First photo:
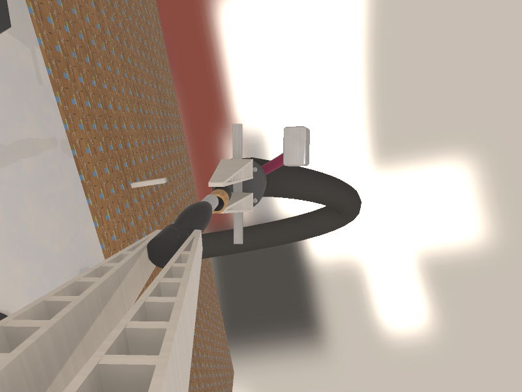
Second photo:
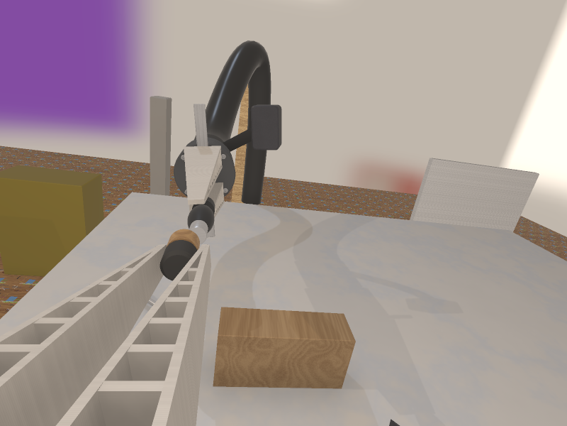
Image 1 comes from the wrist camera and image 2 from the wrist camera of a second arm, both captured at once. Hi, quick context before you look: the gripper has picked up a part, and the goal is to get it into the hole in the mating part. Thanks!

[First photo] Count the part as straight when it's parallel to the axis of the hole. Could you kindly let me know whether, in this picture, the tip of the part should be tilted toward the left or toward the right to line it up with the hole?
The tip should be tilted toward the left.
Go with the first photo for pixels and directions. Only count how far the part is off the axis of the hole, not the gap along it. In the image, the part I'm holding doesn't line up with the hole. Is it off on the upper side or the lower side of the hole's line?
upper
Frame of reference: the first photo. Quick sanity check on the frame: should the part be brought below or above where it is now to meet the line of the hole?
Below
